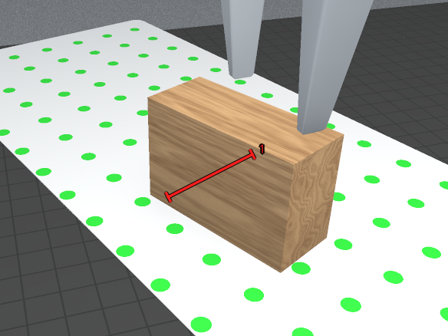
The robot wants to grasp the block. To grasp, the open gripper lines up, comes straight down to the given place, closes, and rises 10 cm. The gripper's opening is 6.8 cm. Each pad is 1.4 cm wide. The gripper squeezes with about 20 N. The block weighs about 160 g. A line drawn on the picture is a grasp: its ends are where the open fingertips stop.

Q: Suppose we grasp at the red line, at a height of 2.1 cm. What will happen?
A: It's held firmly, and lifts cleanly.
